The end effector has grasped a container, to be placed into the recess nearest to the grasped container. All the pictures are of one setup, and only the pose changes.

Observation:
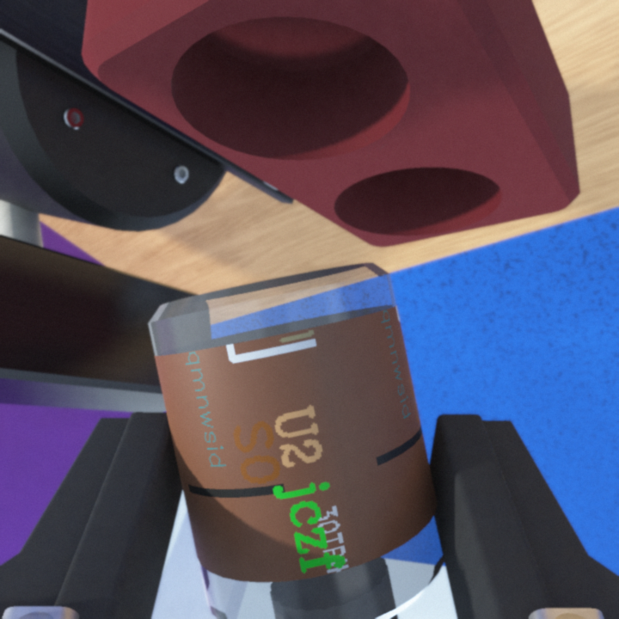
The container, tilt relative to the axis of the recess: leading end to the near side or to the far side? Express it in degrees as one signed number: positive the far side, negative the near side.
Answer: -14
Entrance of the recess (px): x=291, y=102
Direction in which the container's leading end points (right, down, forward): [-0.20, -0.98, -0.02]

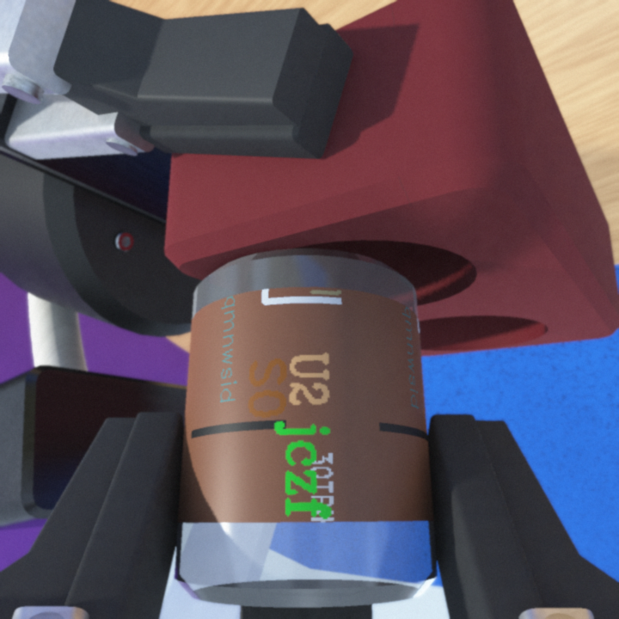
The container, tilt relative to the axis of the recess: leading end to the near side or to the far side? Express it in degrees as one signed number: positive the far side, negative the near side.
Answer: +5
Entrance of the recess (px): x=359, y=282
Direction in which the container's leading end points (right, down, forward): [-0.01, -0.94, 0.35]

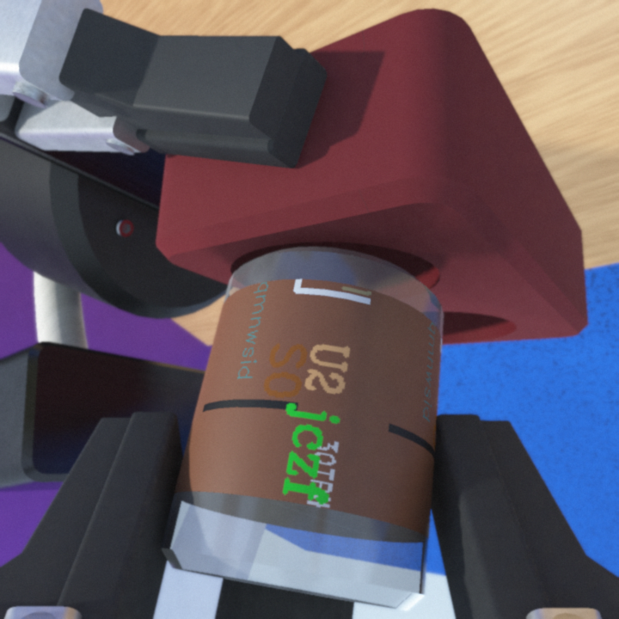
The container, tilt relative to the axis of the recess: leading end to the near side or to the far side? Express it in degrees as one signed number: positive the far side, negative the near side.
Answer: +12
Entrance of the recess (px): x=334, y=278
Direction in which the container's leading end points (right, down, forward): [0.16, -0.89, 0.43]

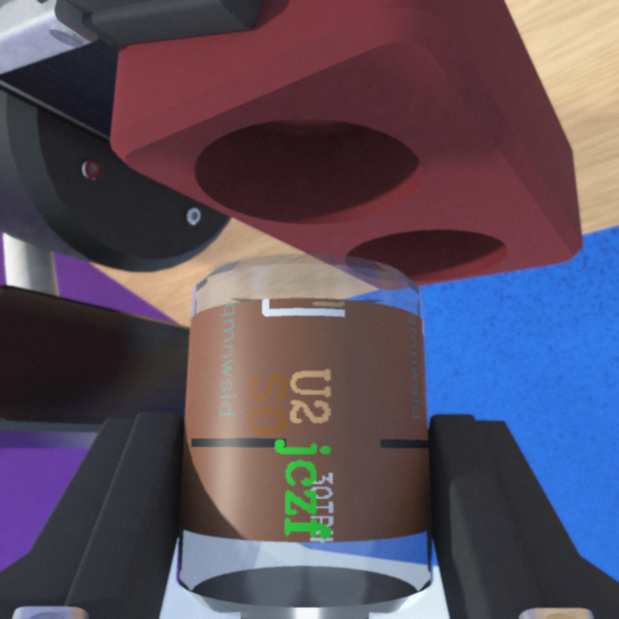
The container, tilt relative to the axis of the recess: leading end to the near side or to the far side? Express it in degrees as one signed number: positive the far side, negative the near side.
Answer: 0
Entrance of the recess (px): x=308, y=181
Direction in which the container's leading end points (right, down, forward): [0.01, -0.97, 0.24]

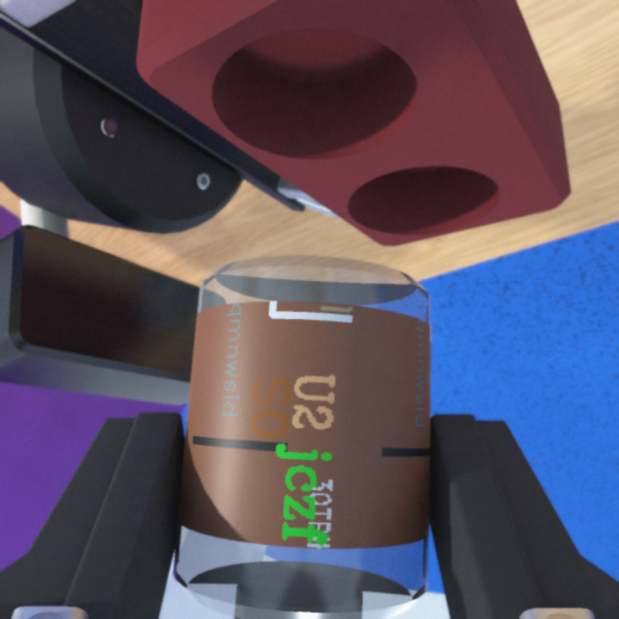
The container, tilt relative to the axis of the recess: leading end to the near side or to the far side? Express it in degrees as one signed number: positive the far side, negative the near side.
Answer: -4
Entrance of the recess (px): x=315, y=105
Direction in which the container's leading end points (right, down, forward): [0.05, -0.98, 0.20]

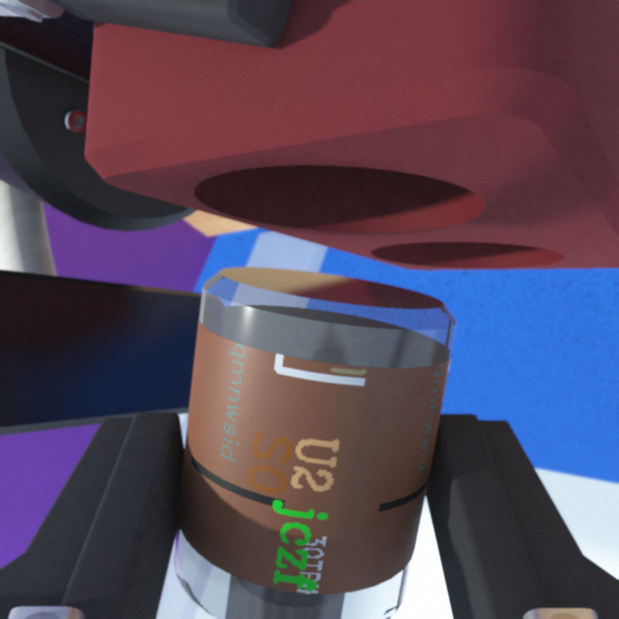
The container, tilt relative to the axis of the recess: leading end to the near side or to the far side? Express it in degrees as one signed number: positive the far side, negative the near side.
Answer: -11
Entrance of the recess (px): x=337, y=206
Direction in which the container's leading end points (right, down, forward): [0.14, -0.98, -0.16]

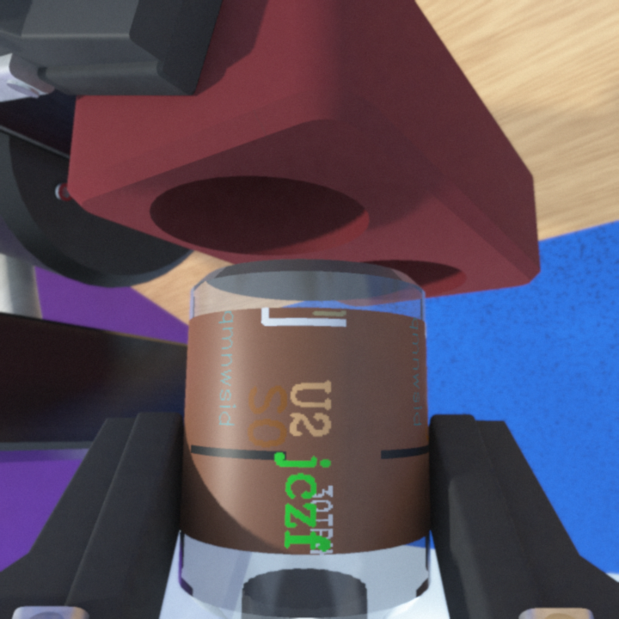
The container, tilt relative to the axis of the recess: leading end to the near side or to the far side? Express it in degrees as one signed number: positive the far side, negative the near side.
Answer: -3
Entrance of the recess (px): x=261, y=223
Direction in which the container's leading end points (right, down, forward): [0.01, -0.99, 0.16]

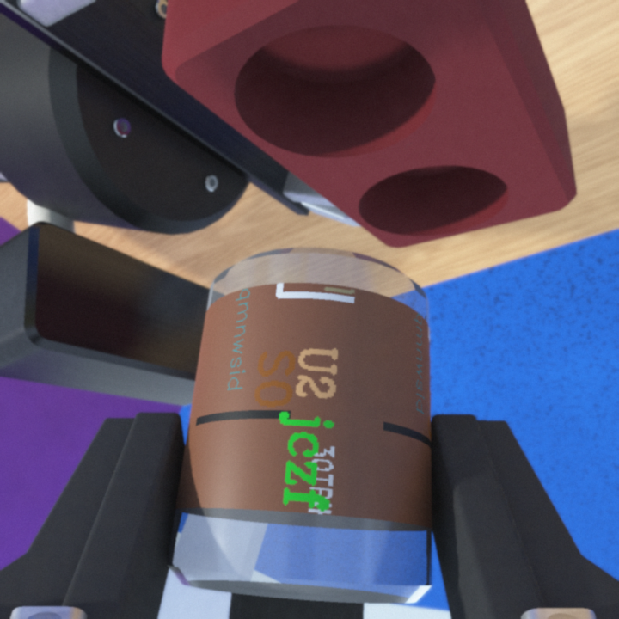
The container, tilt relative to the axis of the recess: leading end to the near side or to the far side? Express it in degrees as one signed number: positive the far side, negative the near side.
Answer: +6
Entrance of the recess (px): x=334, y=102
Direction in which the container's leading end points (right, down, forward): [0.07, -0.92, 0.39]
